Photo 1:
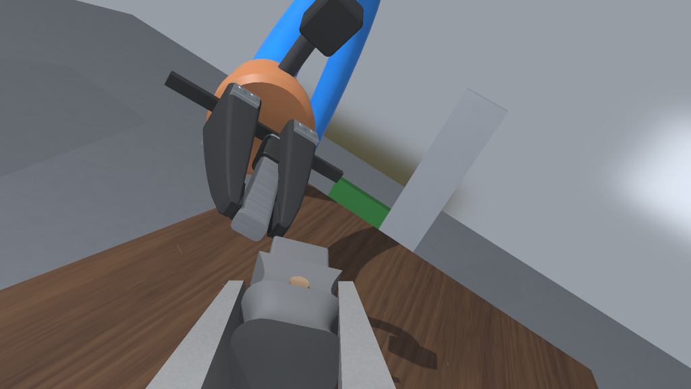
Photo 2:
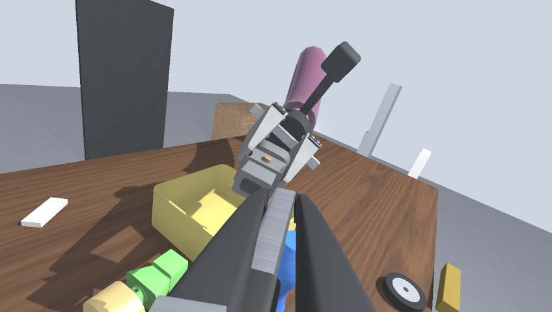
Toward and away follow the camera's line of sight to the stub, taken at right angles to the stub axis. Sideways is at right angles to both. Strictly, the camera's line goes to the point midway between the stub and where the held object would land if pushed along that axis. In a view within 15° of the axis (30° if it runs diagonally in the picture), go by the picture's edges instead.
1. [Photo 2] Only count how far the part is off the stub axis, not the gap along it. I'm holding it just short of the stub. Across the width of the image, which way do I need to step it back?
To the right.
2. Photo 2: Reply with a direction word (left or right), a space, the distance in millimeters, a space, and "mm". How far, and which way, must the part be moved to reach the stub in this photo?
right 22 mm
